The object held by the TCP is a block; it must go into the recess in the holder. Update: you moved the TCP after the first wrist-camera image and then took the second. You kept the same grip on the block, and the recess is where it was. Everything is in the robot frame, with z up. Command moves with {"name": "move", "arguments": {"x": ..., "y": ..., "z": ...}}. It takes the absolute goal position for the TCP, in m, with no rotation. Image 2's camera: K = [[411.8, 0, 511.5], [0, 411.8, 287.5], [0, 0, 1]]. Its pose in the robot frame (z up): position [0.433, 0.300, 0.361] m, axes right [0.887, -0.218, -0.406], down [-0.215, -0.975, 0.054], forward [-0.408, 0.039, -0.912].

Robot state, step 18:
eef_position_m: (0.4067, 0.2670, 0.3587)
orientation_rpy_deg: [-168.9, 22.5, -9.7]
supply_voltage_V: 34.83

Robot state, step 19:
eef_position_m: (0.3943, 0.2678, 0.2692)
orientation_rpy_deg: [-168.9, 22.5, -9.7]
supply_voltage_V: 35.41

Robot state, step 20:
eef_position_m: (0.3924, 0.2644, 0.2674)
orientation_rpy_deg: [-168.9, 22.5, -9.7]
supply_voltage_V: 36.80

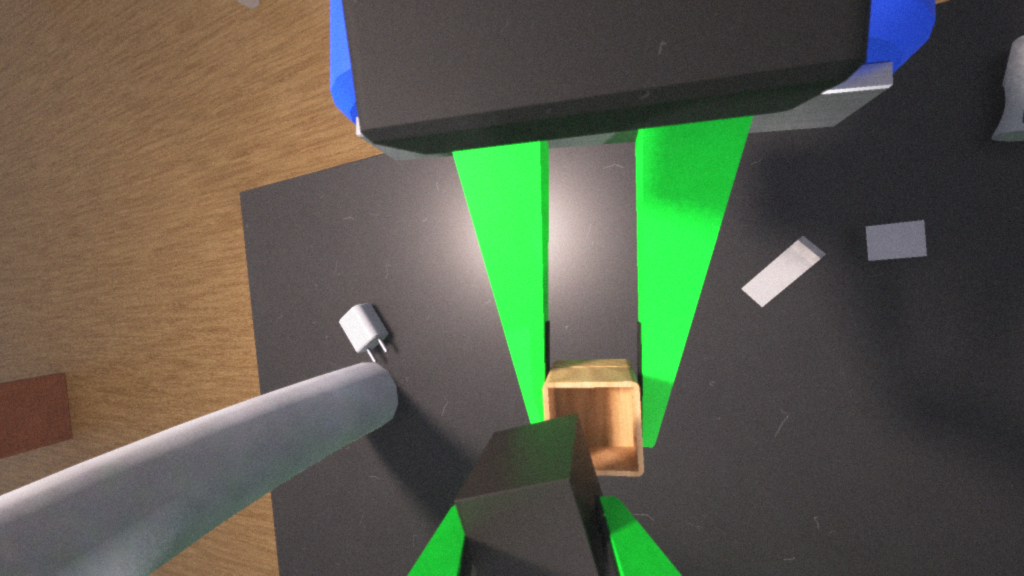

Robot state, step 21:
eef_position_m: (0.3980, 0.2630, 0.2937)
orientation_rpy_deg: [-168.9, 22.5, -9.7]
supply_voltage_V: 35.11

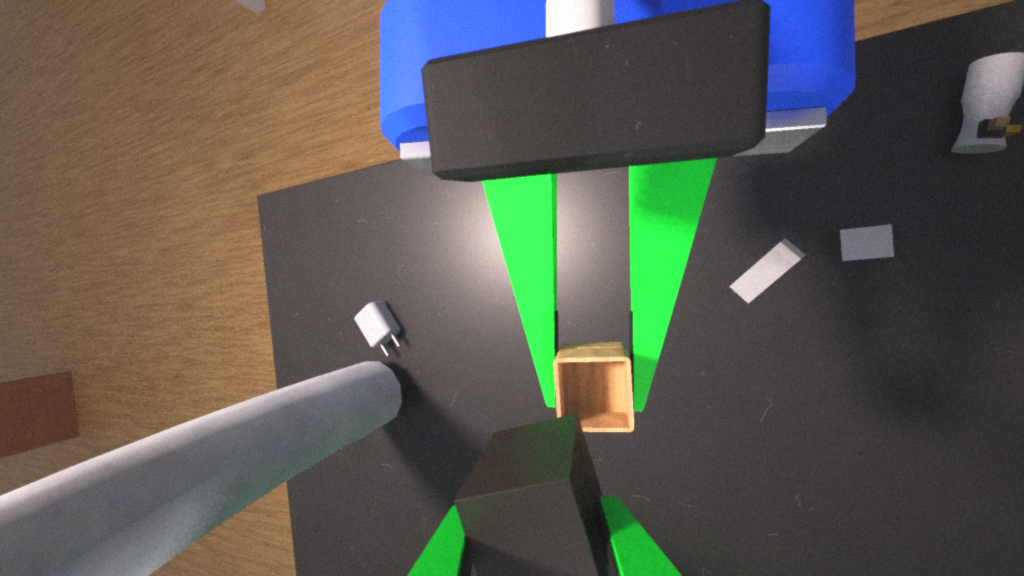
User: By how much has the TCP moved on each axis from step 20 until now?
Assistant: (0.0056, -0.0014, 0.0263)
